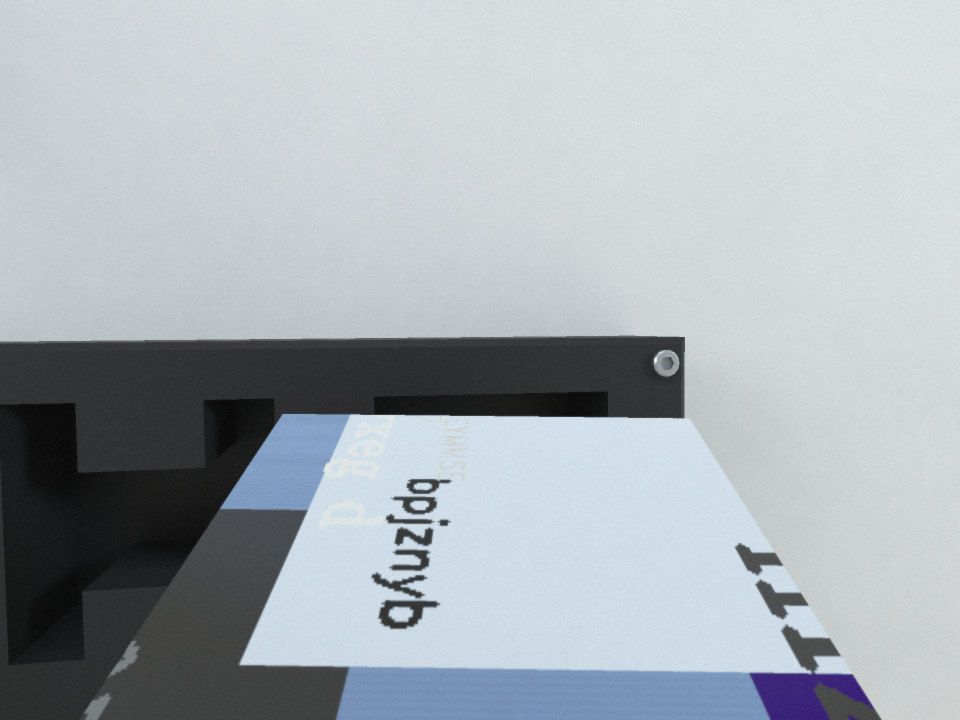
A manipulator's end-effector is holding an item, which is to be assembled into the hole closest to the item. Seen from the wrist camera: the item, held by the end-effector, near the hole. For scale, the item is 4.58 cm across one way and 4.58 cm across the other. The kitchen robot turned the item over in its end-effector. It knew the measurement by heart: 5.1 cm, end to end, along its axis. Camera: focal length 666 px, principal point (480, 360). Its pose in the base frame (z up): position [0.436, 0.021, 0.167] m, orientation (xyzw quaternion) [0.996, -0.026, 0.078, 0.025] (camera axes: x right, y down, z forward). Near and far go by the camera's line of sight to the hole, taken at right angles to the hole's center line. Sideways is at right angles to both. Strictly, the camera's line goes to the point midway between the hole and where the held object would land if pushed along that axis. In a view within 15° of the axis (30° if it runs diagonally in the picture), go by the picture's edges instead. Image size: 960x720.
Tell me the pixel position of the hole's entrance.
(495, 511)

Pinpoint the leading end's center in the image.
(483, 580)

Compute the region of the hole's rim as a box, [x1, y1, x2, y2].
[374, 391, 608, 635]

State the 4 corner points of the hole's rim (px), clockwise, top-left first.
(374, 396), (608, 391), (607, 617), (377, 635)

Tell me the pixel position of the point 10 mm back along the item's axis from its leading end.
(483, 640)

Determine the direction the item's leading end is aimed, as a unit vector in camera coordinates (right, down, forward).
[0.01, -0.36, 0.93]

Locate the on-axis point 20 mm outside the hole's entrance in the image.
(515, 541)

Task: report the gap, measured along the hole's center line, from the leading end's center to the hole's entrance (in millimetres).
53.5

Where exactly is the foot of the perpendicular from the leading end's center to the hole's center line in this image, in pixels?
(569, 623)

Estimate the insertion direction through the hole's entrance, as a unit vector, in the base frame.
[0.00, 0.00, -1.00]

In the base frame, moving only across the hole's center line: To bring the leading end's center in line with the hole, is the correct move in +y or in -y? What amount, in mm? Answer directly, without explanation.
6.8 mm -y

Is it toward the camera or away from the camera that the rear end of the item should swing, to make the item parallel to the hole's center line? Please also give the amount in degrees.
12° toward

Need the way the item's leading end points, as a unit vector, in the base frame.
[0.18, 0.31, -0.94]

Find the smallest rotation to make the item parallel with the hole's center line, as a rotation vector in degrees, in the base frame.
[-18, 10, 0]

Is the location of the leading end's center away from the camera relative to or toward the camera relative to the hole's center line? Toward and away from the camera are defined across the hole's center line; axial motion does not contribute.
Toward

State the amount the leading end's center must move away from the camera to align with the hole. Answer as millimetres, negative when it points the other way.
10.9

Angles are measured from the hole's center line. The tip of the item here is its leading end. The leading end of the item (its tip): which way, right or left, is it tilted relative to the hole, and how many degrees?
Right, 17°

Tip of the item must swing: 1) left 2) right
1
